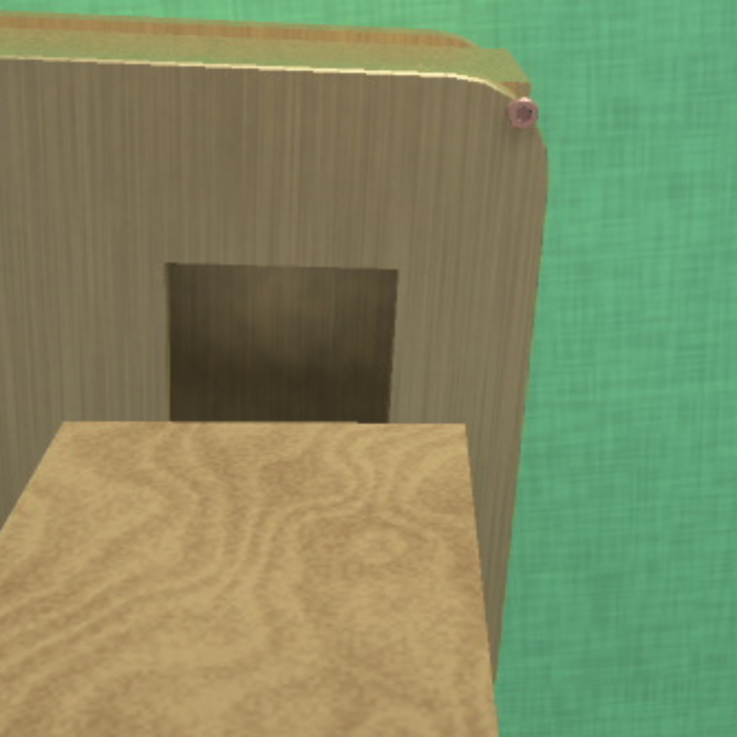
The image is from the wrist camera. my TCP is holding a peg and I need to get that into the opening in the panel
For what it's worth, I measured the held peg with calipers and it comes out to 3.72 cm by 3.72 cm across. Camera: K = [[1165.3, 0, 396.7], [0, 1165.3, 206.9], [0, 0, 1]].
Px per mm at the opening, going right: 6.1
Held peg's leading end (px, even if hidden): (271, 585)
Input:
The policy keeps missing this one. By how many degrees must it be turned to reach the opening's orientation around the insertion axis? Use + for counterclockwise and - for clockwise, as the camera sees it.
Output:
-2.9°
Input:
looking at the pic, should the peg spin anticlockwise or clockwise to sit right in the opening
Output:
clockwise
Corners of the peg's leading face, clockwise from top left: (80, 426), (451, 428), (444, 730), (107, 728)
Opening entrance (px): (279, 370)
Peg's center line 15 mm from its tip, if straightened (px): (264, 697)
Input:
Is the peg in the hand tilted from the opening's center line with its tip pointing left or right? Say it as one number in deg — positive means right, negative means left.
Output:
+4.1
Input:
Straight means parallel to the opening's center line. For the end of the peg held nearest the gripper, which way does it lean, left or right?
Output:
left
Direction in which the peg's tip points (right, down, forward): [0.00, -0.31, 0.95]
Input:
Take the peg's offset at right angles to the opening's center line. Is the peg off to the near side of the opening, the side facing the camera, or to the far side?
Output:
near
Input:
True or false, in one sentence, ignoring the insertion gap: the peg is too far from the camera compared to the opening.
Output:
False, it is not too far from the camera.
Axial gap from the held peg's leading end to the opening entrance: 77.6 mm
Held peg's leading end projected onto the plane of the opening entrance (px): (288, 276)
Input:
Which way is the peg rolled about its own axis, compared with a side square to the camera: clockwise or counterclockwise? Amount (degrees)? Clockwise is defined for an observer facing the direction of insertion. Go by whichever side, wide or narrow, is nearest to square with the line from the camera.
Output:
Counterclockwise, 10.0°
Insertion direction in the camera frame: [-0.06, -0.34, 0.94]
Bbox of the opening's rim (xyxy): [164, 262, 398, 469]
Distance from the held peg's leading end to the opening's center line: 17.0 mm
